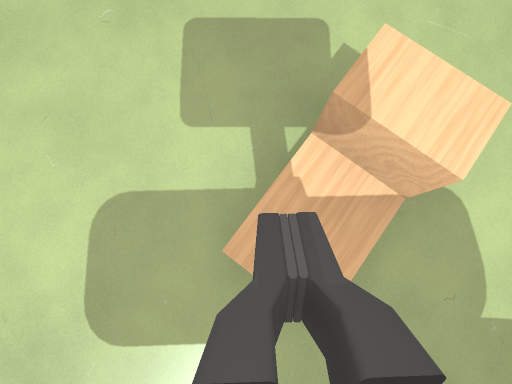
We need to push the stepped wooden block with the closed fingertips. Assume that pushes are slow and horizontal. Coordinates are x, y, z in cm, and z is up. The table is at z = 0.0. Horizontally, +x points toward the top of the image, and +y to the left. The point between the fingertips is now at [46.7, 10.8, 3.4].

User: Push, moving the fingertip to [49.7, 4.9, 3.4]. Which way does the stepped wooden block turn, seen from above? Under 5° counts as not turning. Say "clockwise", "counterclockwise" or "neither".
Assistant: counterclockwise

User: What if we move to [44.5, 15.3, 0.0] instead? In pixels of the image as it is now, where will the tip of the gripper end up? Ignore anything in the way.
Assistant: [161, 299]

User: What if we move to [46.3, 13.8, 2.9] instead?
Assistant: [185, 253]

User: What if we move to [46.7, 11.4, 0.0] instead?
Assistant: [261, 240]

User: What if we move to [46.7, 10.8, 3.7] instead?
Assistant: [286, 236]

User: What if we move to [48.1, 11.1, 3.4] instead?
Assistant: [276, 192]
